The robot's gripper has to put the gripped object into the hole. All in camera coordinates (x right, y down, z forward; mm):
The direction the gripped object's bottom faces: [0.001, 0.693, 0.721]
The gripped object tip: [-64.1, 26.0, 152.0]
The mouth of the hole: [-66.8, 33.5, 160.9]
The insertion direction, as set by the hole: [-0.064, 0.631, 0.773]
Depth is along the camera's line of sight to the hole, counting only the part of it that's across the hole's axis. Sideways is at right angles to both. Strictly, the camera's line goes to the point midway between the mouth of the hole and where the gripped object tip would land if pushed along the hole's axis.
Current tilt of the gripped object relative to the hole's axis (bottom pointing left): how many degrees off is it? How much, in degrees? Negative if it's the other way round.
0
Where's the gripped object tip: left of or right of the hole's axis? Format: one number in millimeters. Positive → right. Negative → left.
1.6
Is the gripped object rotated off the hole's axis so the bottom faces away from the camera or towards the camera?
towards
